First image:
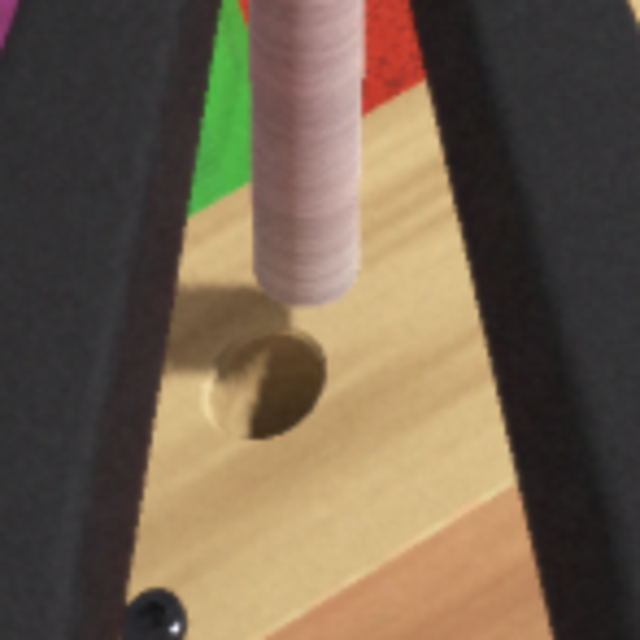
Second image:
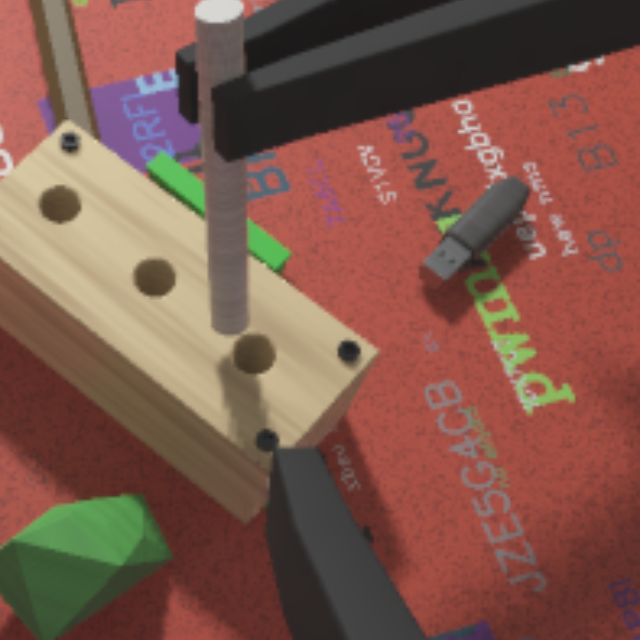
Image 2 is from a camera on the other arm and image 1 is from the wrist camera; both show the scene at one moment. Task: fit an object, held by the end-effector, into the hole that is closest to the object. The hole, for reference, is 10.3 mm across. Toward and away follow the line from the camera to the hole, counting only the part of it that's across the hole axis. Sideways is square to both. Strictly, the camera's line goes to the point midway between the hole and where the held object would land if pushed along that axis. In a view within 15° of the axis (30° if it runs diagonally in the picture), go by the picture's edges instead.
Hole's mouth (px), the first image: (264, 382)
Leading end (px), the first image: (305, 264)
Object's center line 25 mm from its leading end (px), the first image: (305, 50)
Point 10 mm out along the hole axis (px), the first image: (223, 311)
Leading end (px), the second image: (230, 322)
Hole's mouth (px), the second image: (254, 354)
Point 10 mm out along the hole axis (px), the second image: (261, 333)
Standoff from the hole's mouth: 8.1 mm
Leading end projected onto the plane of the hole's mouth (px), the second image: (225, 338)
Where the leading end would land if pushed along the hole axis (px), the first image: (335, 323)
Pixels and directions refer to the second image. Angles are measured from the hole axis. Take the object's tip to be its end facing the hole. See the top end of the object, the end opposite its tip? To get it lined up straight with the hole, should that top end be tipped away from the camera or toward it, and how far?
Toward the camera, 13 degrees.
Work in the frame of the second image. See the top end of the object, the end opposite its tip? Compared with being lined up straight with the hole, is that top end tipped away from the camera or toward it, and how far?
Away from the camera, 13 degrees.
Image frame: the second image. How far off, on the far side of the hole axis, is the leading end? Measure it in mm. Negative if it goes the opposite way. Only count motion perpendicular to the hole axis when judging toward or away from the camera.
1.5
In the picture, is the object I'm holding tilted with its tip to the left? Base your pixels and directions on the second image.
No
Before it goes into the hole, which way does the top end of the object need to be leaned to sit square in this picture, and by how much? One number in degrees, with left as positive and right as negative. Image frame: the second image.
-14°
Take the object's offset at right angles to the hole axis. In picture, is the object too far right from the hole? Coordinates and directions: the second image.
No
